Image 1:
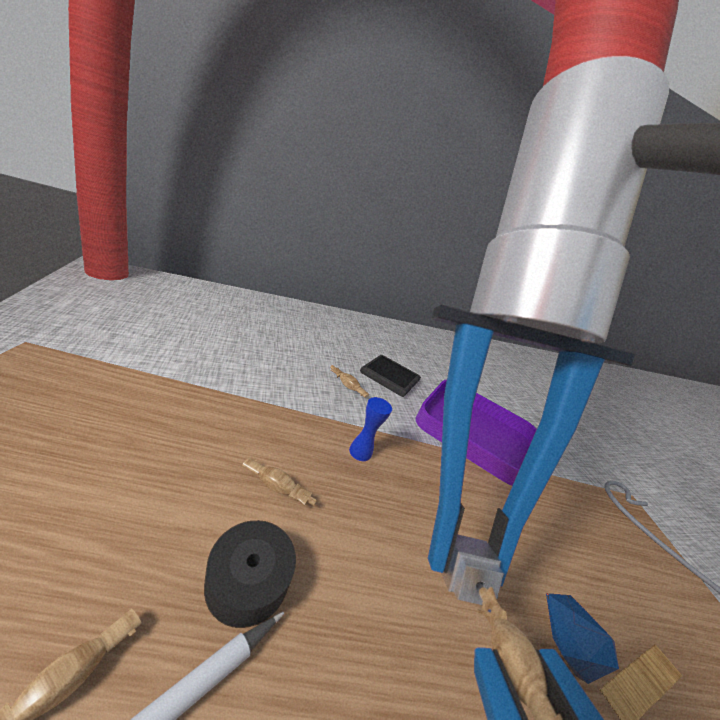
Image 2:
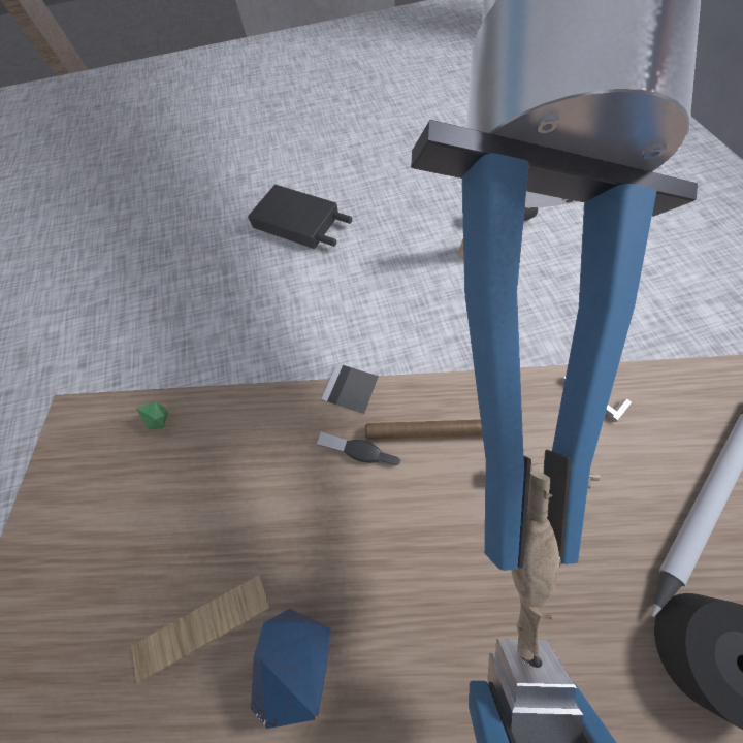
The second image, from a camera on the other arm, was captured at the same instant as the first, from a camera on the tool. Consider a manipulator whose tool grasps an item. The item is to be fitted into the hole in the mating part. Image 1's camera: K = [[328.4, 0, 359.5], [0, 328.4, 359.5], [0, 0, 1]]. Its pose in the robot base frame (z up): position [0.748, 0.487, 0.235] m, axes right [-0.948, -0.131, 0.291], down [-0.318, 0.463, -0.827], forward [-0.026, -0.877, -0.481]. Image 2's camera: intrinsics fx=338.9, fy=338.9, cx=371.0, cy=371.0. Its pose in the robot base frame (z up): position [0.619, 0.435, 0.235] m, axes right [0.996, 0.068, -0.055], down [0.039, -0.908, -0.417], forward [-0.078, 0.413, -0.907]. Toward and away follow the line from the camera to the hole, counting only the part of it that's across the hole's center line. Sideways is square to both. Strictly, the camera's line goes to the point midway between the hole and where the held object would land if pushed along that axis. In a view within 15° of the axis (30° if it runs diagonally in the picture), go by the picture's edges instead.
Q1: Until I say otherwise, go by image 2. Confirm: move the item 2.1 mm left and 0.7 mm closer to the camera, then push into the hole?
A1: Not yet. That move goes the wrong way. Tilt the item's rear end 2° closer to the camera, pivoting on its tip. Move the item 2.1 mm right and 0.7 mm closer to the camera. Then push it straight in.
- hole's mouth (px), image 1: (480, 587)
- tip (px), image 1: (483, 591)
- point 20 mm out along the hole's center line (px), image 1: (501, 625)
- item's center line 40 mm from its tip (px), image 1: (530, 688)
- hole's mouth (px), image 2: (533, 660)
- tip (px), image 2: (526, 654)
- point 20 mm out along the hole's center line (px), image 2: (537, 598)
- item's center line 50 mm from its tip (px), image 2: (538, 496)
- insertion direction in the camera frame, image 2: [-0.03, 1.00, 0.07]
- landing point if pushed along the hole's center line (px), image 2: (526, 655)
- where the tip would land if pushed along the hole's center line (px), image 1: (483, 591)
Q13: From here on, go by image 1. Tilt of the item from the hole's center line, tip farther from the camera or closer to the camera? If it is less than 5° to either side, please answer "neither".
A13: neither
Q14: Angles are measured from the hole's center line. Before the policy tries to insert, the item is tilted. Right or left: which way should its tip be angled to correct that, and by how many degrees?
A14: Left, 2 degrees
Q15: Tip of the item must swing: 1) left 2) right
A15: 1
